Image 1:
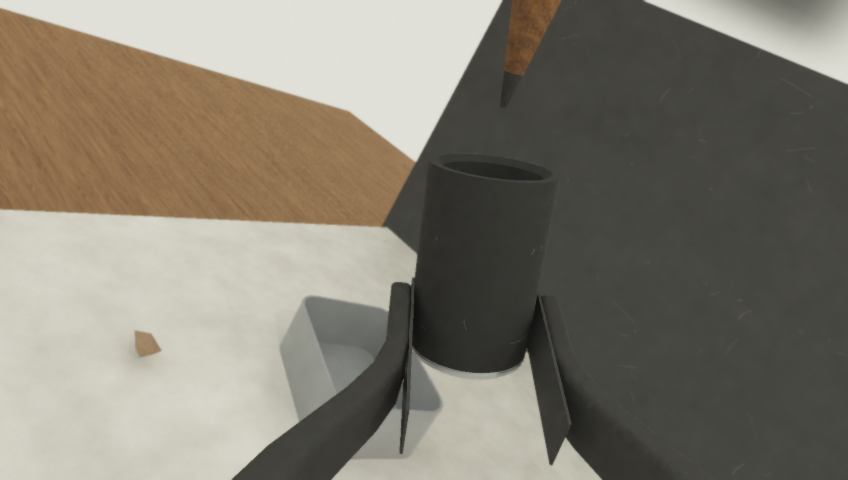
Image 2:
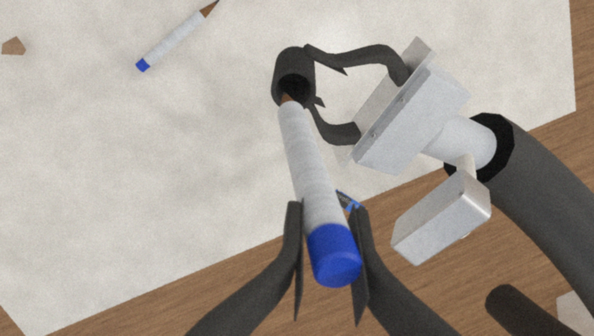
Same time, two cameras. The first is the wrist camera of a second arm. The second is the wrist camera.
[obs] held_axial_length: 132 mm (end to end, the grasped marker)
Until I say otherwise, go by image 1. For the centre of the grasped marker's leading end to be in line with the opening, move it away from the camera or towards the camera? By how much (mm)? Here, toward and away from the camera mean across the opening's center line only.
Towards, 6.2 mm
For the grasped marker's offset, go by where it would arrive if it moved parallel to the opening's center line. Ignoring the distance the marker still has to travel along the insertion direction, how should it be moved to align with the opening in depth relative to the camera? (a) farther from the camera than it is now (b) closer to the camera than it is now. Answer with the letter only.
b
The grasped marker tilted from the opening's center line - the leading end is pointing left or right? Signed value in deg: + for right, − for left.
-8
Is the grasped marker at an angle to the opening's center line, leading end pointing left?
Yes
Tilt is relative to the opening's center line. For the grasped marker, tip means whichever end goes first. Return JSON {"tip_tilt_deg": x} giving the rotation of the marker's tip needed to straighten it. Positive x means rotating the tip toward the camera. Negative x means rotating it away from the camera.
{"tip_tilt_deg": 5}
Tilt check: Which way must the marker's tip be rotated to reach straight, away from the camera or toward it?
The tip must be rotated 5° toward the camera.
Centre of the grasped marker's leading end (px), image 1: (502, 107)
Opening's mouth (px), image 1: (493, 166)
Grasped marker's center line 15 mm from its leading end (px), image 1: (525, 32)
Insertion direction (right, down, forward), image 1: [-0.11, 0.94, 0.33]
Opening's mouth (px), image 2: (293, 91)
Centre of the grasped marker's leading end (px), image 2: (284, 93)
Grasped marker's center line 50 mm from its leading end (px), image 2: (296, 133)
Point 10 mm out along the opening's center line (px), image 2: (292, 98)
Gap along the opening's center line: 11.3 mm
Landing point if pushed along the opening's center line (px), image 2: (285, 84)
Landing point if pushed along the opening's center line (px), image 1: (494, 160)
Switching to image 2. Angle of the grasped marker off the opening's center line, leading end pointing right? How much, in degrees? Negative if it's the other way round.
-9
